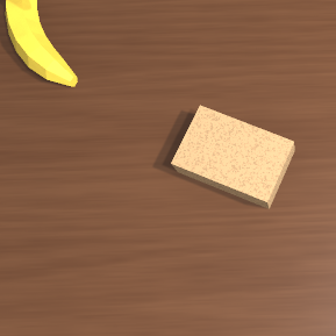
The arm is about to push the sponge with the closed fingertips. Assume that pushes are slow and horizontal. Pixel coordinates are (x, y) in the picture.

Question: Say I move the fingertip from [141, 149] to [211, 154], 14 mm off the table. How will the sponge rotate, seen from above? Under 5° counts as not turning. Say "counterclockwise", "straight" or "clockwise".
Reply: straight
